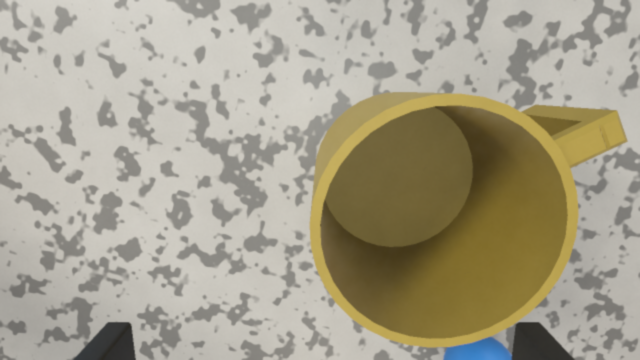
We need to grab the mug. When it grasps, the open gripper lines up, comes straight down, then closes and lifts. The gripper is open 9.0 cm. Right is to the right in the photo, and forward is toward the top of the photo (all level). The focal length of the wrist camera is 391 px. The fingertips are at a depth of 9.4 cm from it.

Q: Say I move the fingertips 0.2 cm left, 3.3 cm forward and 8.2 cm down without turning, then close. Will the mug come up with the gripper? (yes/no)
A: yes

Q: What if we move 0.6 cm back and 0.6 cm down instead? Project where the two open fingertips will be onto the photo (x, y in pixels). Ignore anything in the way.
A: (150, 357) and (496, 357)

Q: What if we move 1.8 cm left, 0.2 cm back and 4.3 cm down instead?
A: (142, 276) and (400, 276)

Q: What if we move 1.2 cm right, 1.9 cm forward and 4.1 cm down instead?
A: (222, 221) and (495, 220)

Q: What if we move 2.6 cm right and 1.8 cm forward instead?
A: (240, 282) and (634, 282)
